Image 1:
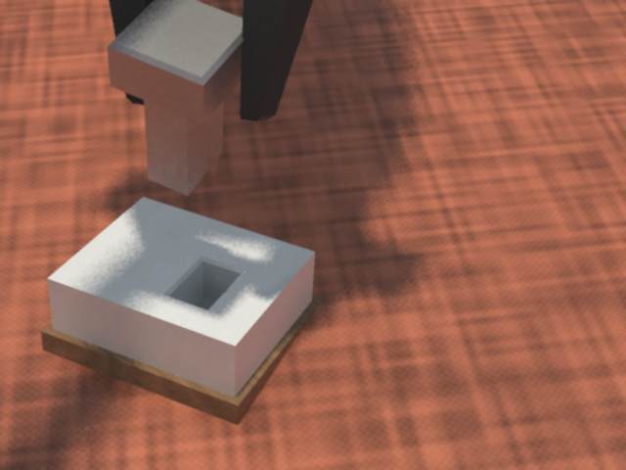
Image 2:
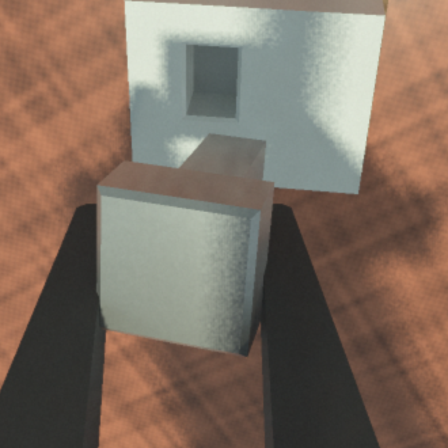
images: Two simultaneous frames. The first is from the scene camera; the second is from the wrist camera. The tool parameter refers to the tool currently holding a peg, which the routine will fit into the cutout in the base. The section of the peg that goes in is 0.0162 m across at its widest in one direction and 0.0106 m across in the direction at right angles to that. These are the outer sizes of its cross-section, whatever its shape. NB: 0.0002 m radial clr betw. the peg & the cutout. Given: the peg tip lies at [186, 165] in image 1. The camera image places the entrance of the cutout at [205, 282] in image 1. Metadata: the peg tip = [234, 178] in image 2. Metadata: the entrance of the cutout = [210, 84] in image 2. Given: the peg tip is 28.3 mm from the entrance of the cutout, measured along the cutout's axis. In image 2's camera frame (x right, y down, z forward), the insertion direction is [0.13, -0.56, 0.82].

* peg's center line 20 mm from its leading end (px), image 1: [184, 102]
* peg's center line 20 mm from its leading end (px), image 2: [207, 220]
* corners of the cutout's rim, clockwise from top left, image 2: [185, 45], [238, 49], [235, 120], [185, 116]
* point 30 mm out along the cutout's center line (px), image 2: [190, 158]
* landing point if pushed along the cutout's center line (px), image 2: [247, 106]
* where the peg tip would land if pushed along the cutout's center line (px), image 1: [187, 262]

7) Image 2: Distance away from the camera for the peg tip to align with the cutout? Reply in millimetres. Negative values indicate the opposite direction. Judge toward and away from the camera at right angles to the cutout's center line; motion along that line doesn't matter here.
-3.4

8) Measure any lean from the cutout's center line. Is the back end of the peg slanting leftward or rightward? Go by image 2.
It slants leftward.

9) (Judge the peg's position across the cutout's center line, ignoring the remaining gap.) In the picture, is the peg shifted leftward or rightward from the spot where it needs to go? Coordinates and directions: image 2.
It's shifted rightward.

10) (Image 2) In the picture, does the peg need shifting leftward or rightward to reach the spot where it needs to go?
It needs shifting leftward.

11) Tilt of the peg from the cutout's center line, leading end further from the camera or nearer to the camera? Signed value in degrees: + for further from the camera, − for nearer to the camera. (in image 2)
11

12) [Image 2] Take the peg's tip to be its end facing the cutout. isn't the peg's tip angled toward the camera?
no

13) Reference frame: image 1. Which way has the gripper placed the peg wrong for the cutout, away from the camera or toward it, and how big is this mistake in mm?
Away from the camera, 8.2 mm.

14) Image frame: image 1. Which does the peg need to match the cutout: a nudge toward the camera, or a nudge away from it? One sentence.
It needs a nudge toward the camera.
